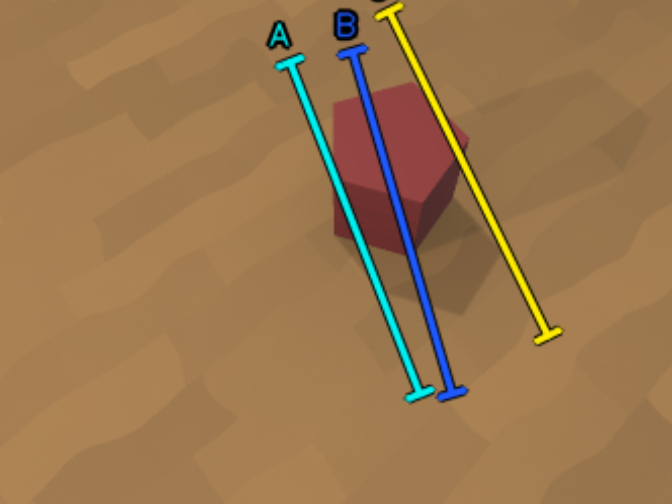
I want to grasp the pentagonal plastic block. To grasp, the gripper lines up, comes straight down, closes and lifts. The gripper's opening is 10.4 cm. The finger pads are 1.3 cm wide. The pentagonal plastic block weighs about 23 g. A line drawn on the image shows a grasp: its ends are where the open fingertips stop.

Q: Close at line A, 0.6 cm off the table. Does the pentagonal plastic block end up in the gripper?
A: Yes.
